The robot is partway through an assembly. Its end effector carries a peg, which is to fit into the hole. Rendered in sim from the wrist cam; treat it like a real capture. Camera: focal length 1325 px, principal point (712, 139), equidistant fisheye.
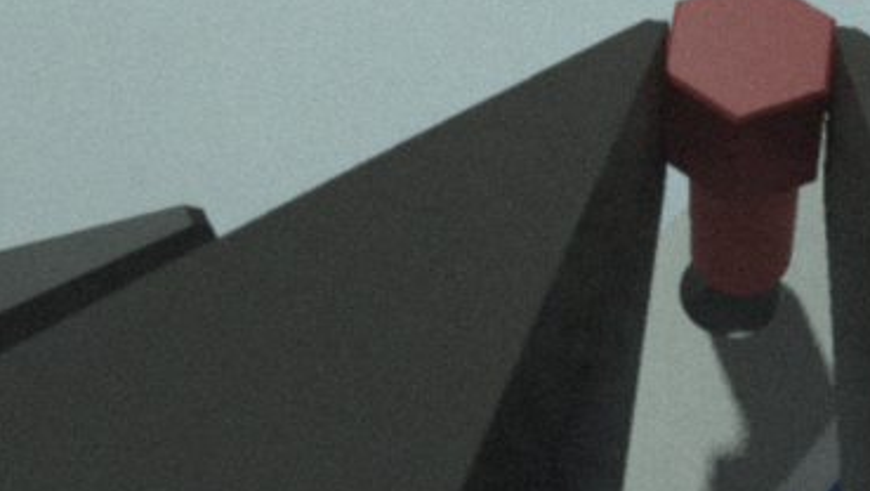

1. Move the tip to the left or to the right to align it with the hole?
Left

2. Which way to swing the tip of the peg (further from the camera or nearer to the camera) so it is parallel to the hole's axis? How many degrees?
Further, 1°

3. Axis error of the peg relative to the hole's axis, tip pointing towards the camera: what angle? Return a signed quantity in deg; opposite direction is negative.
+1

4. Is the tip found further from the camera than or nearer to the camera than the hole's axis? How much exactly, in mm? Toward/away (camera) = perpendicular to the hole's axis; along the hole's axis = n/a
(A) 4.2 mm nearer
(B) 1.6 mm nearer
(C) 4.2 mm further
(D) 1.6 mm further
D

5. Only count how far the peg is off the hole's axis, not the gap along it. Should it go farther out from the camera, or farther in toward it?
Farther in toward the camera, 1.6 mm.

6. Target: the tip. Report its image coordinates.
(741, 249)

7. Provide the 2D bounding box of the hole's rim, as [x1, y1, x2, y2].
[679, 245, 783, 337]

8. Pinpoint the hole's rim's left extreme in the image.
(679, 287)

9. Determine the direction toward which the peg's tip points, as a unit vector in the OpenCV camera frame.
[0.00, 0.56, 0.83]

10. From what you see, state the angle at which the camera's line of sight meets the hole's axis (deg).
27°

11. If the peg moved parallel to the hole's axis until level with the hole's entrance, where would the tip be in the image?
(739, 279)
